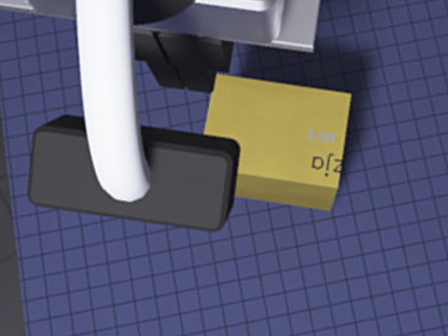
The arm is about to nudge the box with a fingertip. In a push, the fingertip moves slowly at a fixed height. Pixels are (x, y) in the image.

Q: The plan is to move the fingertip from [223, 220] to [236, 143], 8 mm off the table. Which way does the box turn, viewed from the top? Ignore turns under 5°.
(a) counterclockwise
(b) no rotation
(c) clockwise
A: c
